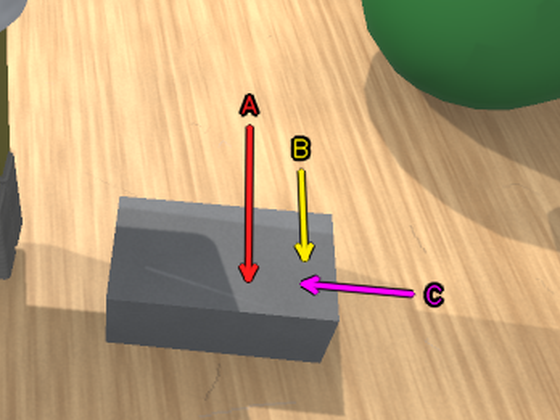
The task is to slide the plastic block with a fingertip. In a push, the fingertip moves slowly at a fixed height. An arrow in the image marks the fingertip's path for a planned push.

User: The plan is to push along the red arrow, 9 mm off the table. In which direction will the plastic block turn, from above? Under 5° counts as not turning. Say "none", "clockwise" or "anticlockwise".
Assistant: clockwise
